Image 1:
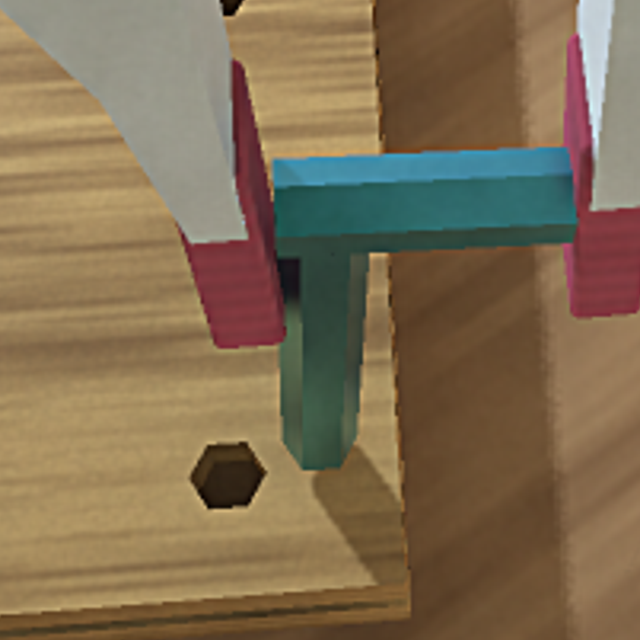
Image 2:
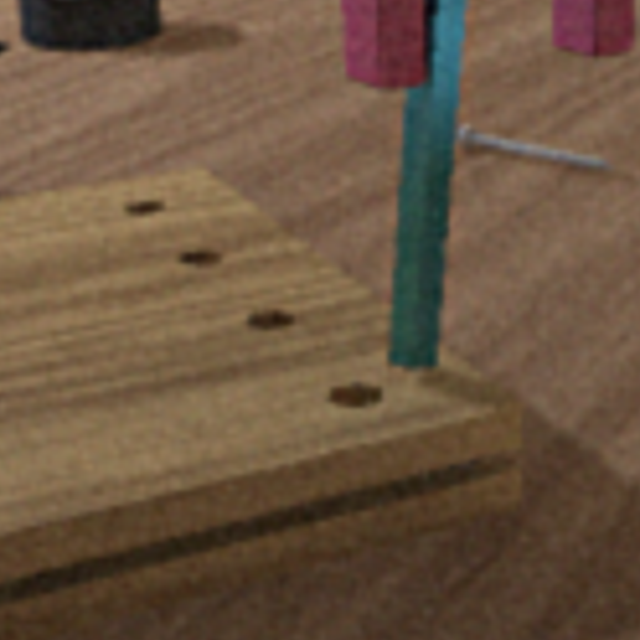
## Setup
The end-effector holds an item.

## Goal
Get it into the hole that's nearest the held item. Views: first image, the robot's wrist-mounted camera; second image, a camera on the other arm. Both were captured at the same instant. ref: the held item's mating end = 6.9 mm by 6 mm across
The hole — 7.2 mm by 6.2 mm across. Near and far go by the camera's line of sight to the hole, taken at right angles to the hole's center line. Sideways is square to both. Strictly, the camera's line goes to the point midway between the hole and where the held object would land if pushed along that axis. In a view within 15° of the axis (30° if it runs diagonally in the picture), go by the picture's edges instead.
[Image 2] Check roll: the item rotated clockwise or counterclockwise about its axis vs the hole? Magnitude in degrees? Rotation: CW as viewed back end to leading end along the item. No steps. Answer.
counterclockwise, 1°
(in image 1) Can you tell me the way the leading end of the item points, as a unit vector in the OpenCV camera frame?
[-0.12, 0.41, 0.91]
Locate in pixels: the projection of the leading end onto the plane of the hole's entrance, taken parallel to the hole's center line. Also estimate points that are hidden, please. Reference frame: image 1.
[320, 445]
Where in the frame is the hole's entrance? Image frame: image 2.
[356, 395]
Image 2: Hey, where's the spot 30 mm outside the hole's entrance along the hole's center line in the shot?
[349, 146]
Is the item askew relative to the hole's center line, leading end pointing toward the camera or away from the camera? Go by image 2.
toward
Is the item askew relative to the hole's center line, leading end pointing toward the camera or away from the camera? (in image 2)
toward
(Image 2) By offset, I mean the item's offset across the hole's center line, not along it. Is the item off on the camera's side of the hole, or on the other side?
the other side
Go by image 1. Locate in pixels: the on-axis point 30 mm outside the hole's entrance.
[181, 360]
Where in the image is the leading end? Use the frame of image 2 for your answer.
[412, 361]
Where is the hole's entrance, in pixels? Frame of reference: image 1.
[227, 475]
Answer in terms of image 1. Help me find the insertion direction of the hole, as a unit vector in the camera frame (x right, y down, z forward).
[-0.03, 0.40, 0.92]
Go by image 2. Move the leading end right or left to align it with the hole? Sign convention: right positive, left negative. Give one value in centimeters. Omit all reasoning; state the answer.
-0.68
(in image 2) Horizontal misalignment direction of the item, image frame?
right
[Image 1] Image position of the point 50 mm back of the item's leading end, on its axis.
[323, 207]
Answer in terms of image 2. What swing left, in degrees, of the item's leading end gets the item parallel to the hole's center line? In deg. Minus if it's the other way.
-4
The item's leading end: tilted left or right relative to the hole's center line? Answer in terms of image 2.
left
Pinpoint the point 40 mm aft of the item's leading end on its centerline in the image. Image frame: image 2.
[436, 22]
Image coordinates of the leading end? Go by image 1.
[319, 440]
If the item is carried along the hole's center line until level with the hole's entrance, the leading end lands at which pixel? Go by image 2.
[413, 373]
